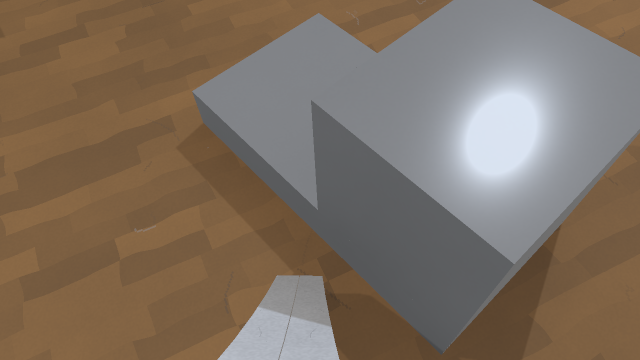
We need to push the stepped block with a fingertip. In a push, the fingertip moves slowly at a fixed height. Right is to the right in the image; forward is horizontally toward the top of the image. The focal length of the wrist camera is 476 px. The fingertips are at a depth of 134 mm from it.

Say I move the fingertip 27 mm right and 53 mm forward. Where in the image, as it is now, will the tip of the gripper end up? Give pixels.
[381, 136]

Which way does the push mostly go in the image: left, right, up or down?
up

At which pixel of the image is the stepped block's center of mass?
[417, 155]

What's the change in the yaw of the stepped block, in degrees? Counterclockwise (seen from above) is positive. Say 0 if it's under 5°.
-35
